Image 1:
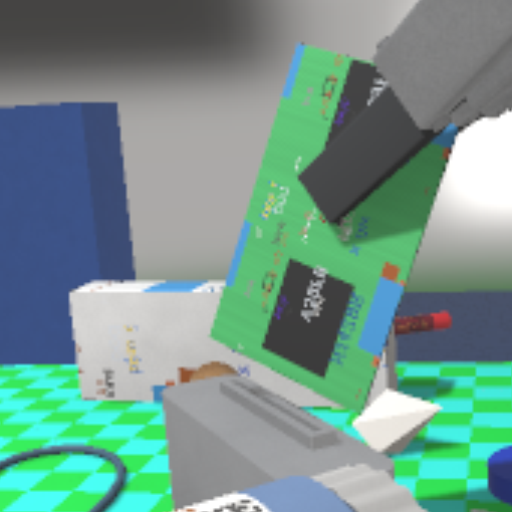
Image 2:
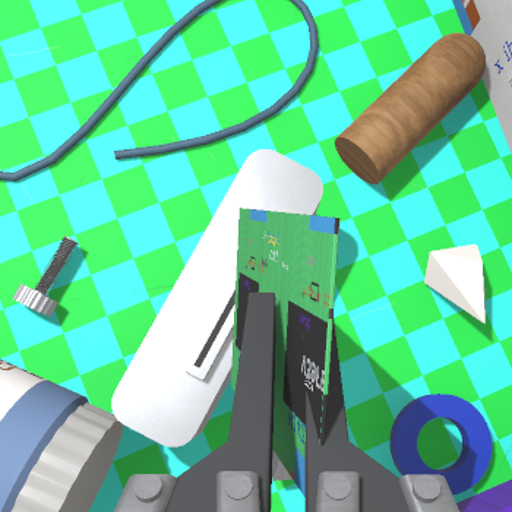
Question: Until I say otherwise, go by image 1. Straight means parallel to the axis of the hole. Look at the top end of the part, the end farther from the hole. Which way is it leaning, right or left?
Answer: Right

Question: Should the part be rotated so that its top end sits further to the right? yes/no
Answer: no

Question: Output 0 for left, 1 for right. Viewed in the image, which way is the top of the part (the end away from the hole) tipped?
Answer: 1

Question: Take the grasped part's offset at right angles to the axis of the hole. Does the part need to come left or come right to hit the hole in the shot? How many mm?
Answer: Left, 3 mm

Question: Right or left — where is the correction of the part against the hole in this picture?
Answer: Left

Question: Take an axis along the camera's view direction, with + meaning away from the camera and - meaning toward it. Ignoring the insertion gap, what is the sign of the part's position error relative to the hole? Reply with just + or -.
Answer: -

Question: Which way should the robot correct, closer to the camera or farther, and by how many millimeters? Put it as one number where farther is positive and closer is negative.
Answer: +3 mm

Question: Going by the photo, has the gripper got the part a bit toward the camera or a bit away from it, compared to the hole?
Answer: A bit toward the camera, 3 mm.
